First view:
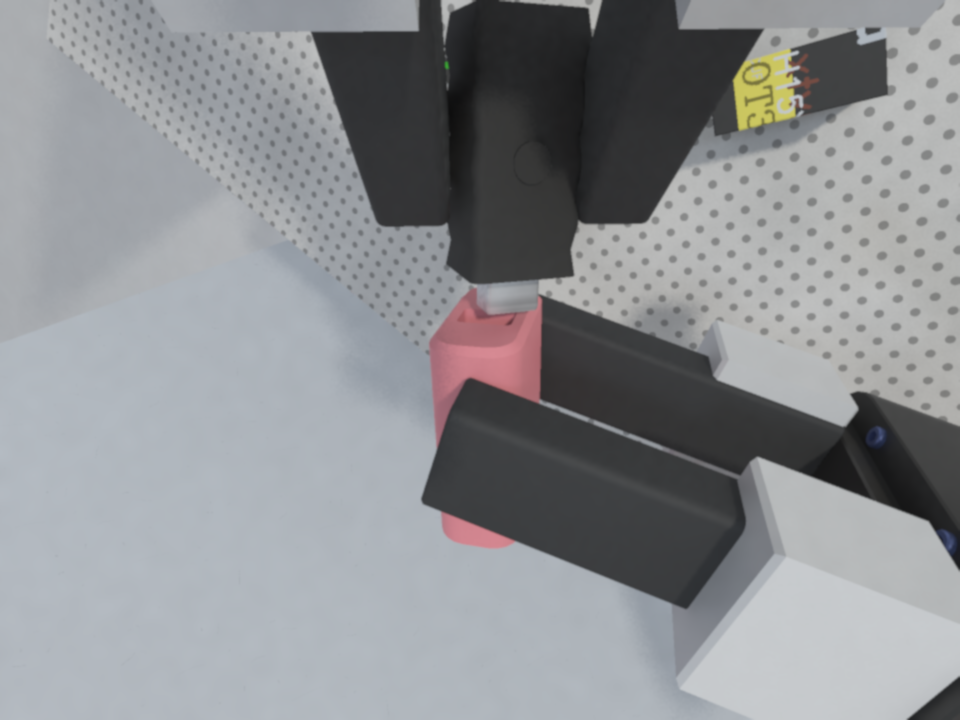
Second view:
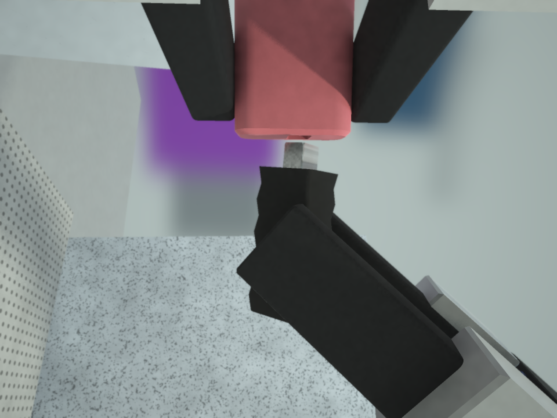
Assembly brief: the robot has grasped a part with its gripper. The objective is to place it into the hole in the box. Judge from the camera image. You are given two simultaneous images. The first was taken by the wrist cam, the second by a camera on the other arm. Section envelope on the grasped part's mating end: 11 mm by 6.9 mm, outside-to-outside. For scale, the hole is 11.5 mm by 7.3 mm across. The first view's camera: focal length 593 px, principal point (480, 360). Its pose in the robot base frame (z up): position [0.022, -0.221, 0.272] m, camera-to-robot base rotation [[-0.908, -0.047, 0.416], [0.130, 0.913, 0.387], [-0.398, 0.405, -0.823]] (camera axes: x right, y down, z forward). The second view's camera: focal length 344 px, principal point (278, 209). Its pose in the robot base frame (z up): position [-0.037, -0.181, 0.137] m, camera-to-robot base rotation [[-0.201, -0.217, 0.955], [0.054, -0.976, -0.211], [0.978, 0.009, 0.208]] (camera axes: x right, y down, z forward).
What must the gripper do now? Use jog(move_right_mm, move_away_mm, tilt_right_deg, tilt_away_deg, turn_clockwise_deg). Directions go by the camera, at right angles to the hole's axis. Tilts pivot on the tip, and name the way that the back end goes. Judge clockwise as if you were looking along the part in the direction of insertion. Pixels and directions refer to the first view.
jog(-4.1, 1.8, -2, -4, 34)
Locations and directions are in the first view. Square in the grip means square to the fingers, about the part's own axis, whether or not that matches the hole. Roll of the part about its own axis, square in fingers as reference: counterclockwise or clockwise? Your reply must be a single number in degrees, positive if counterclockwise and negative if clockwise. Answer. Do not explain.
+18.8
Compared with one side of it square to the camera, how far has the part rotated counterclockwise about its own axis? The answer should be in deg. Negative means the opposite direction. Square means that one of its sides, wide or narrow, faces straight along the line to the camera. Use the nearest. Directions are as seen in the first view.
+22.7
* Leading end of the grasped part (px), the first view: (506, 307)
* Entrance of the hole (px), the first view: (487, 316)
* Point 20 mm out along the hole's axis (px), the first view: (485, 220)
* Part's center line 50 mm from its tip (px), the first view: (516, 26)
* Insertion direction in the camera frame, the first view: [0.03, 0.89, 0.45]
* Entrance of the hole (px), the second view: (298, 137)
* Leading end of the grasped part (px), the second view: (302, 144)
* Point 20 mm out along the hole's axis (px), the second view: (297, 199)
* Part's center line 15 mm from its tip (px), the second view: (298, 193)
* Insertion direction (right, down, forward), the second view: [0.01, -1.00, -0.10]
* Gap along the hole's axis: 3 mm
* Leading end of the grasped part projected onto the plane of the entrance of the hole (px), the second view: (302, 135)
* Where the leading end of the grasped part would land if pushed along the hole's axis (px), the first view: (506, 319)
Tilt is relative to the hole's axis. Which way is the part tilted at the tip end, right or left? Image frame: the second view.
Right
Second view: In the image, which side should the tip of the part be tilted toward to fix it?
Left
